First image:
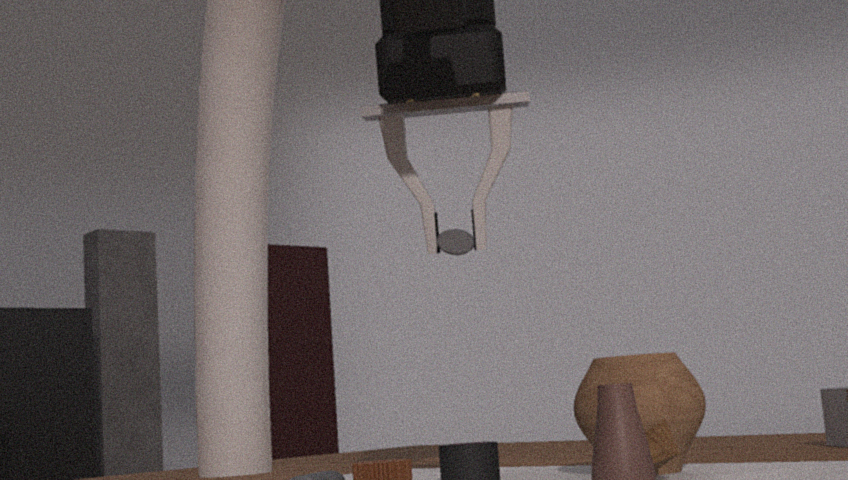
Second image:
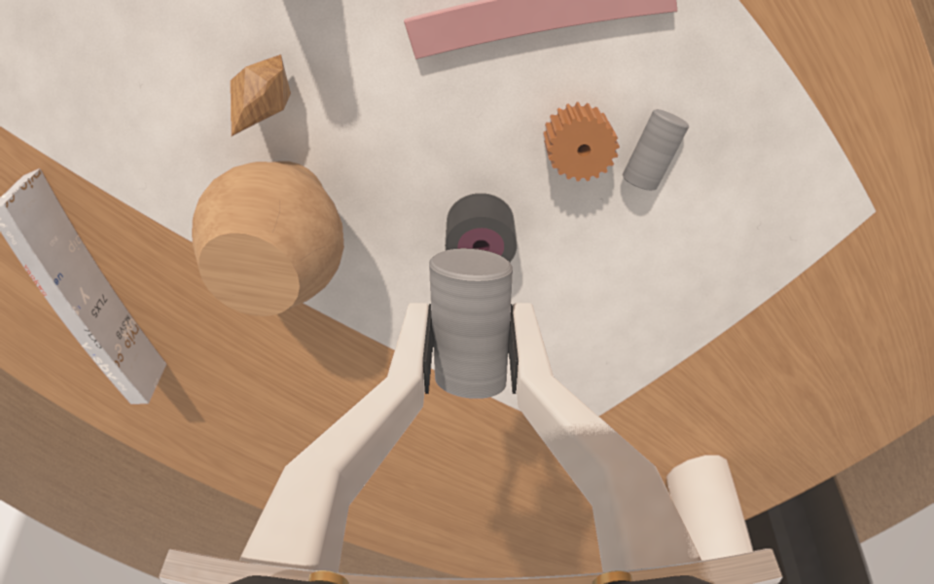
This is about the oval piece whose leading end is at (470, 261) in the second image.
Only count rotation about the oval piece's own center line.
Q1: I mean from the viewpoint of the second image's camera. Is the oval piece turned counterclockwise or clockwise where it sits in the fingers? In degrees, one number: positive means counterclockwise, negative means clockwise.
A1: -14.0

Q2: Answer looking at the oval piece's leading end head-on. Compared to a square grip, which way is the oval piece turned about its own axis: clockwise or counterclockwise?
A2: clockwise
